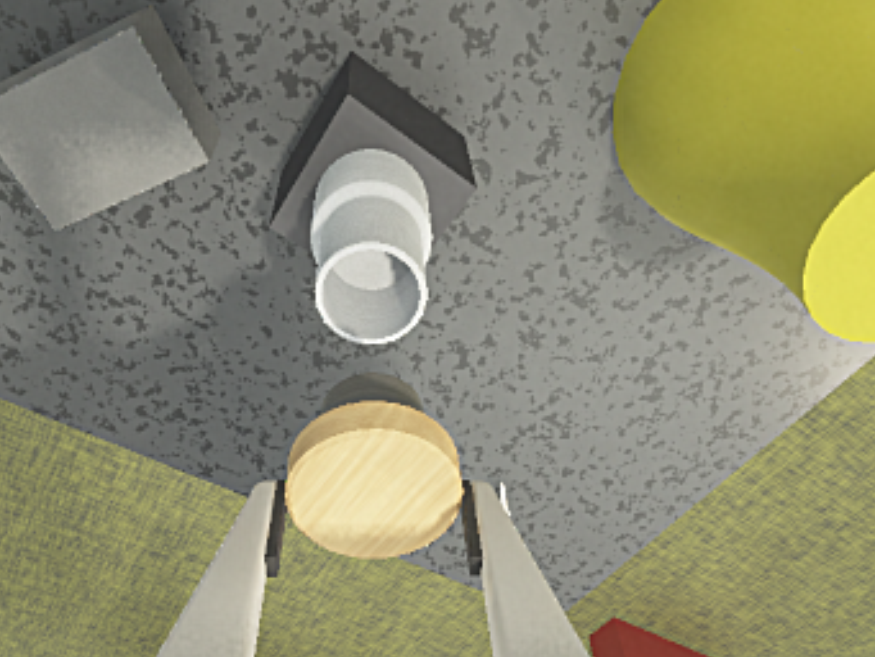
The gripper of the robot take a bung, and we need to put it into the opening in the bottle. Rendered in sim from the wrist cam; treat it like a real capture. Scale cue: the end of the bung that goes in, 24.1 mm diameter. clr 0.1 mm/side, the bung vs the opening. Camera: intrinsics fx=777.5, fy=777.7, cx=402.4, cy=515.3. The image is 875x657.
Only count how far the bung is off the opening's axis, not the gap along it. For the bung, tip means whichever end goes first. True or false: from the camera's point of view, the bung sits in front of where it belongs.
False
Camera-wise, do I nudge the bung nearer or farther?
nearer
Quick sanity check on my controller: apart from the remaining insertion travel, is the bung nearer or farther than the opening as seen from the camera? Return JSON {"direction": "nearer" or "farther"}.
{"direction": "farther"}
